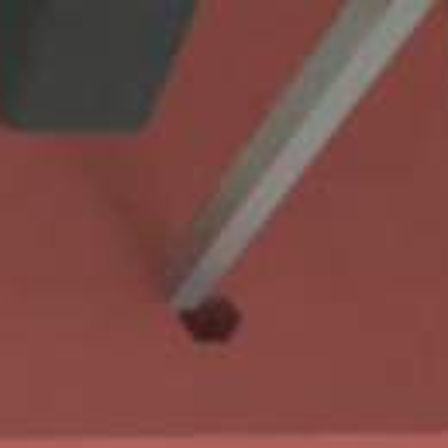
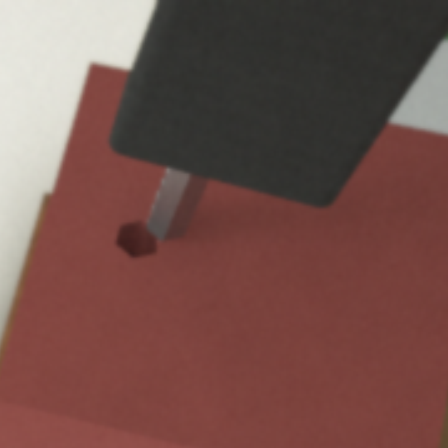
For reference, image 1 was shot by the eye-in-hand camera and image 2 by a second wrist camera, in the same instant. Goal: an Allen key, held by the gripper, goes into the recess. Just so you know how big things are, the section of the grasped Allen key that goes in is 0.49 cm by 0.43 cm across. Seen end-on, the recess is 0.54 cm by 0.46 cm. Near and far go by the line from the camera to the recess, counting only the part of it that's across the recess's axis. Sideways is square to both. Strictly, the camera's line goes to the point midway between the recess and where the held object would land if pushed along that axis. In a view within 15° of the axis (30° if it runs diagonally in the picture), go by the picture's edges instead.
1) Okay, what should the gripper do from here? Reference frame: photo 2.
Tilt the Allen key's back end 7 degrees to the far side, pivoting on its leading end. Move the Allen key 2.4 mm left and 2.7 mm to the near side. Then slide it straight in.
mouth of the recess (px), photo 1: [209, 317]
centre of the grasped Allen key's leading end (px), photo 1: [177, 286]
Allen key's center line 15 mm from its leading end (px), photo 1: [267, 165]
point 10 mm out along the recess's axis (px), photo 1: [255, 240]
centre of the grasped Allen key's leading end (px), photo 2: [167, 224]
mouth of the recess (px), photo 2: [138, 239]
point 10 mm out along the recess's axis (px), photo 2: [160, 179]
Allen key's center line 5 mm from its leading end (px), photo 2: [177, 199]
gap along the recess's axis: 0.4 mm
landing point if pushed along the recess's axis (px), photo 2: [166, 226]
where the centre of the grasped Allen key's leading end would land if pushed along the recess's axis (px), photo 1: [176, 289]
